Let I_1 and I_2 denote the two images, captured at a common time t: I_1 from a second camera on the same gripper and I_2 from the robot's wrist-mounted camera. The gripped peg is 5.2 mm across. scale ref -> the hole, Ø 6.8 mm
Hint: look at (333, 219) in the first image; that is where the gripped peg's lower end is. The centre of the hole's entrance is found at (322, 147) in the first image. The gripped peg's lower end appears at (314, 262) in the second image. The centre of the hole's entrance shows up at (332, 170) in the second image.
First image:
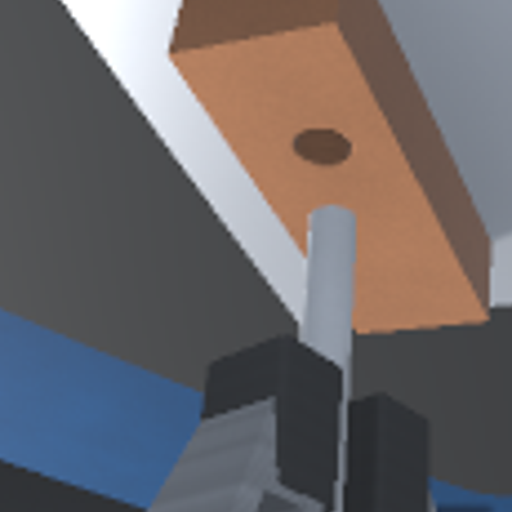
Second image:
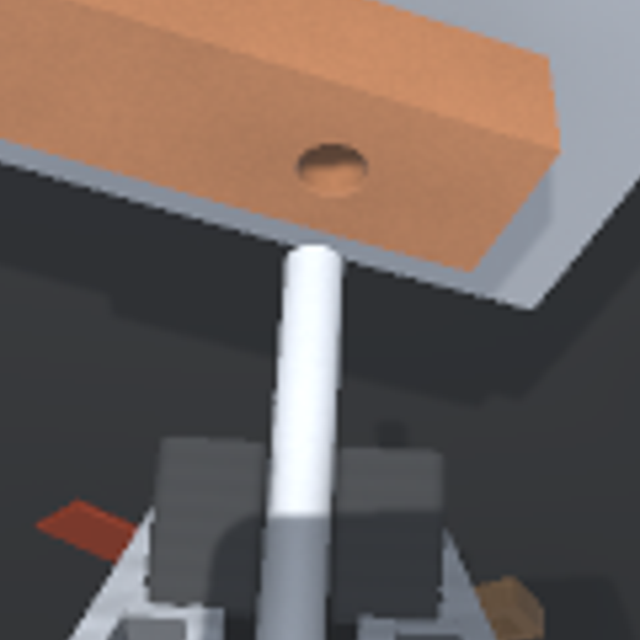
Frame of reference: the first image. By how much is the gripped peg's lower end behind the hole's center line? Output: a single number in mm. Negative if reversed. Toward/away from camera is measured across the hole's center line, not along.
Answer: -0.3
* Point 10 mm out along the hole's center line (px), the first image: (312, 219)
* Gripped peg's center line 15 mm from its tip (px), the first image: (325, 338)
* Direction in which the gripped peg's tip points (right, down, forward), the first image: [0.07, -0.71, 0.70]
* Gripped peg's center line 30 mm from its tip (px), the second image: (295, 564)
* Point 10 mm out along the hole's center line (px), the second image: (330, 250)
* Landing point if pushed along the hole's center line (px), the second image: (317, 182)
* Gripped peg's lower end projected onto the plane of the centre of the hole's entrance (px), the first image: (342, 148)
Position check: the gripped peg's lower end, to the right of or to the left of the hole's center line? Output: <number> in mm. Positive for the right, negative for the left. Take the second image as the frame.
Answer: -1.4
